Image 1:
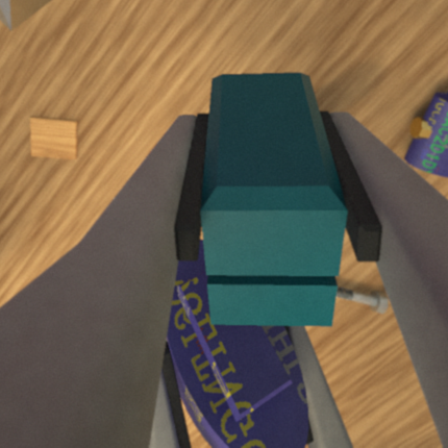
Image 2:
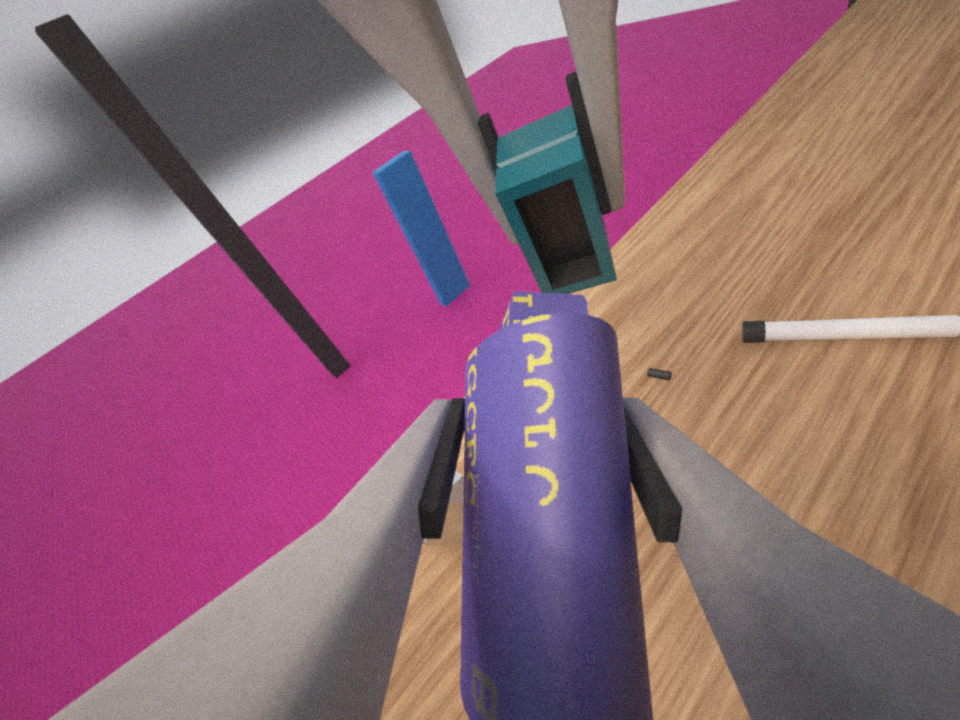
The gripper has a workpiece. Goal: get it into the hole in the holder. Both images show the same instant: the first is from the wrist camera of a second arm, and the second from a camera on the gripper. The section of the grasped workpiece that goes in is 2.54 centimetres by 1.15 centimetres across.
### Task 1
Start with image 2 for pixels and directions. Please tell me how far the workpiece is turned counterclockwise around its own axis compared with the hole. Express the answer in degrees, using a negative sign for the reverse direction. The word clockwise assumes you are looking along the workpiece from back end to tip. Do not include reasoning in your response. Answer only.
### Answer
-31
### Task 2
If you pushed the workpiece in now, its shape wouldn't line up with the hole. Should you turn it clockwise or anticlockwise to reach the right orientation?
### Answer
Turn it anticlockwise.
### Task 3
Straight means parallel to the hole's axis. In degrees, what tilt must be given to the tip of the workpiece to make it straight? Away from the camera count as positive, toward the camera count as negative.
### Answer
+20°
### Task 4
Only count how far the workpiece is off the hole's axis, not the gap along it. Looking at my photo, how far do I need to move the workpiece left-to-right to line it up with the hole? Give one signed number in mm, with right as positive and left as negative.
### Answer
+6.8 mm
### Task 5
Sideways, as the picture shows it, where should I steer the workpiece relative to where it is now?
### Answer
Further right
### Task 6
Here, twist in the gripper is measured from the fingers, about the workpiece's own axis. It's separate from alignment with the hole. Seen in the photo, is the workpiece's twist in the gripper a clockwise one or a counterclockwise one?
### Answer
It's a clockwise twist.
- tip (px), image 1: x=232, y=330
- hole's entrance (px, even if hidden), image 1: x=264, y=237
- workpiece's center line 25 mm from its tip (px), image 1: x=223, y=353
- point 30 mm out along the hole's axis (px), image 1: x=264, y=336
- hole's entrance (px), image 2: x=561, y=240
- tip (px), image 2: x=532, y=322
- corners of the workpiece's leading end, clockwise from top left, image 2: x=513, y=291, x=583, y=294, x=545, y=346, x=493, y=344
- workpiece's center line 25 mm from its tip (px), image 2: x=536, y=464
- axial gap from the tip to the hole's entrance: 23.8 mm
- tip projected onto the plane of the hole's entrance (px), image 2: x=529, y=241
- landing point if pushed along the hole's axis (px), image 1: x=227, y=249
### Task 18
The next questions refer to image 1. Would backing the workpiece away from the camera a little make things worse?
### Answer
No
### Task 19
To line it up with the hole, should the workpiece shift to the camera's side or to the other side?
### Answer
the other side
